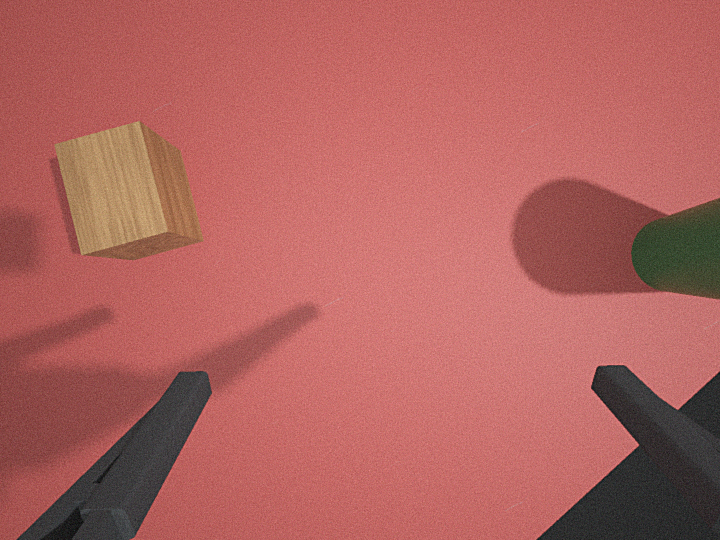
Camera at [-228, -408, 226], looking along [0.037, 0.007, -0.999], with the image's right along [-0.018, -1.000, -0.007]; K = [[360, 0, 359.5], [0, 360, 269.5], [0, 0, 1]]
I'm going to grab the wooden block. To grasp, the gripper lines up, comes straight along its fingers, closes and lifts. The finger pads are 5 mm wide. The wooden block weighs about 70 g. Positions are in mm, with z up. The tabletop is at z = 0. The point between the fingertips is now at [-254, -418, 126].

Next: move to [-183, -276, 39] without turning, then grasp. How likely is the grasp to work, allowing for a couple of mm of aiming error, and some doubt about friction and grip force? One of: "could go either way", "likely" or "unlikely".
likely
